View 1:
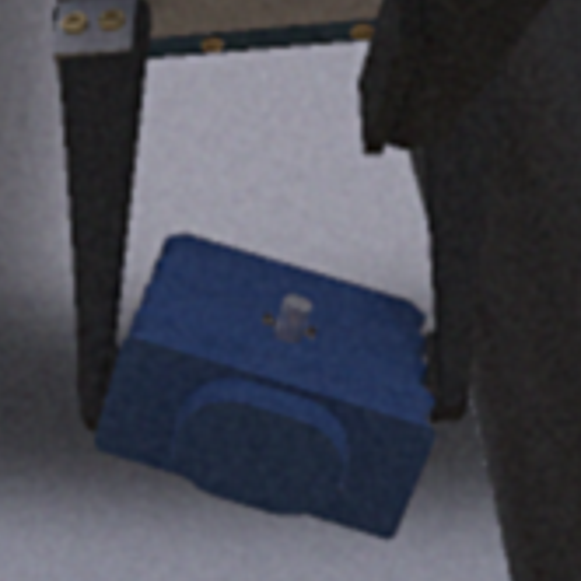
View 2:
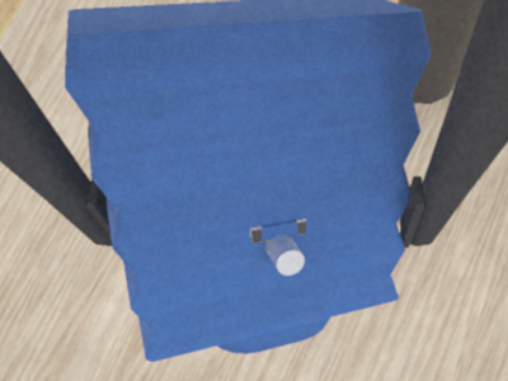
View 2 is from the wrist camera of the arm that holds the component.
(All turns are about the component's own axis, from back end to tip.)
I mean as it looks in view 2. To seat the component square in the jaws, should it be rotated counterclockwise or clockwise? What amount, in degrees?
21° clockwise
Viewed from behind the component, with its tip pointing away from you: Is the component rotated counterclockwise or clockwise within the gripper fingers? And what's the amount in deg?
21° counterclockwise
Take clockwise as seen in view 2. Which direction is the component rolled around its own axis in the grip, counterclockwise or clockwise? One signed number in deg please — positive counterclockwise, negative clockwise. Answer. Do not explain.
21
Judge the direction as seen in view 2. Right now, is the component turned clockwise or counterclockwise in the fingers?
Counterclockwise
